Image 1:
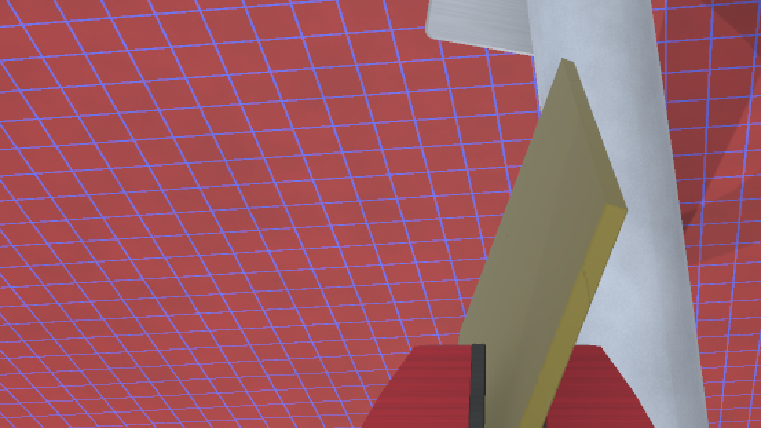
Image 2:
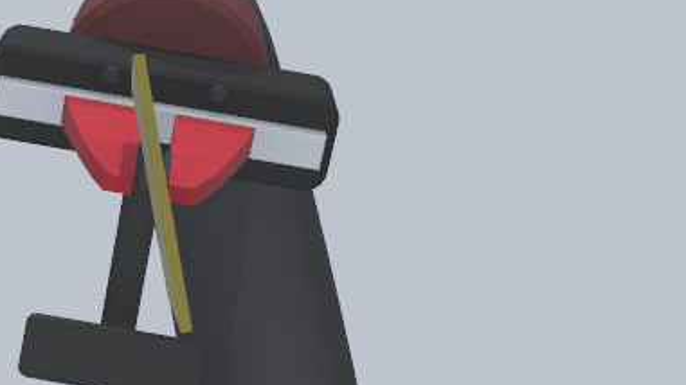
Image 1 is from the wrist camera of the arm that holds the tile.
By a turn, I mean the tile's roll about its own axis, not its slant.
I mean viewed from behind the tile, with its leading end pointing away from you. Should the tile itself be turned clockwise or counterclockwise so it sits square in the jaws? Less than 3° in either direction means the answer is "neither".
counterclockwise
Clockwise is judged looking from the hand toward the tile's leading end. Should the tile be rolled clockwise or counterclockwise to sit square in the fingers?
counterclockwise
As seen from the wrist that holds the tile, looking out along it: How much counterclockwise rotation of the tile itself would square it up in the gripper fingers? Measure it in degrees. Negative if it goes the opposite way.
20
